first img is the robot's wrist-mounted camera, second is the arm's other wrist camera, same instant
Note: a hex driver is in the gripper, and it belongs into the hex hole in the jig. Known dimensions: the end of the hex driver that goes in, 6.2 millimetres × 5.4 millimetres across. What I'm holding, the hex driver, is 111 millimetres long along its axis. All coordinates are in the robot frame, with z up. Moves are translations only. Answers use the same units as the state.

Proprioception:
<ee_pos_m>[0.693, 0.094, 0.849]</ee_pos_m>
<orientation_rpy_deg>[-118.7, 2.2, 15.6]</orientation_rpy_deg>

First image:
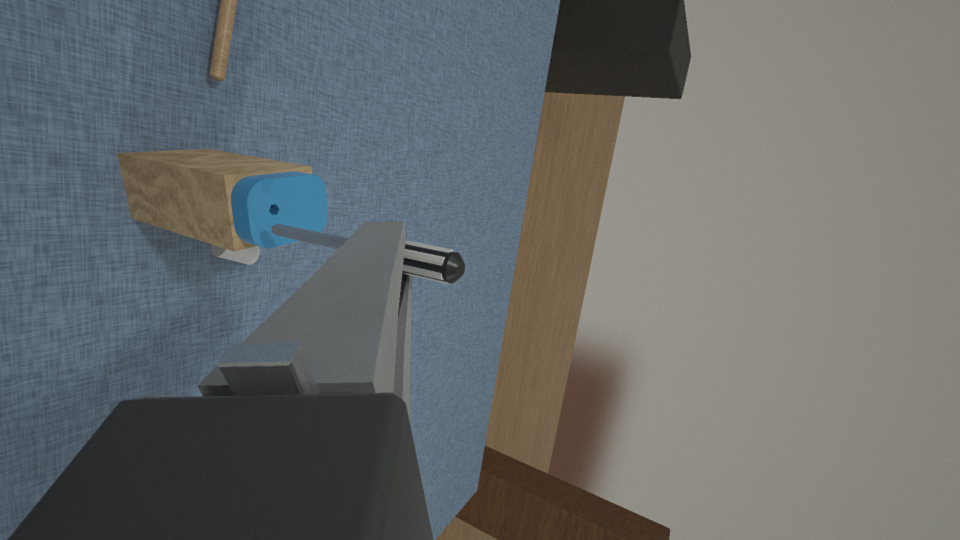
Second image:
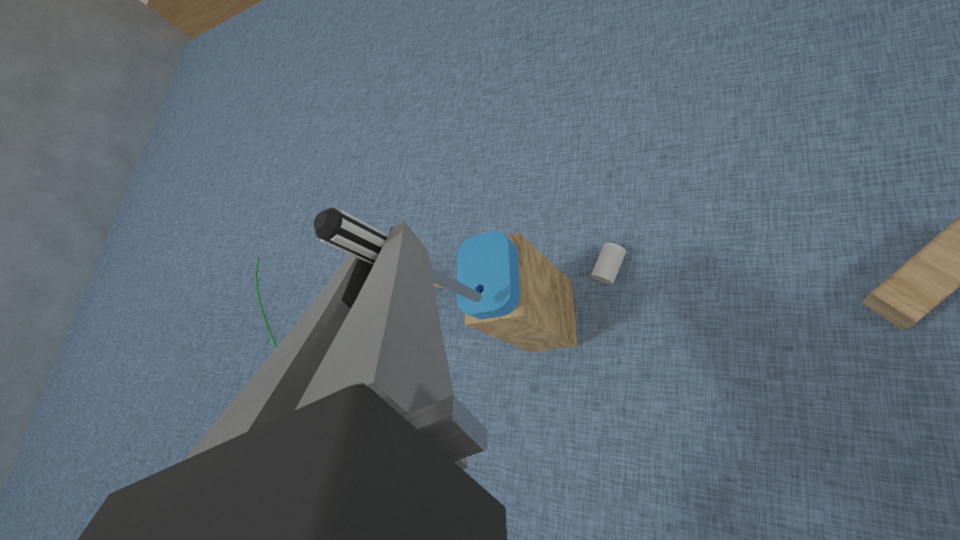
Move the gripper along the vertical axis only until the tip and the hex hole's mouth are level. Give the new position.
[0.693, 0.094, 0.836]
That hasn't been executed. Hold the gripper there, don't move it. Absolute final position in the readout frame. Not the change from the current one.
[0.693, 0.094, 0.849]
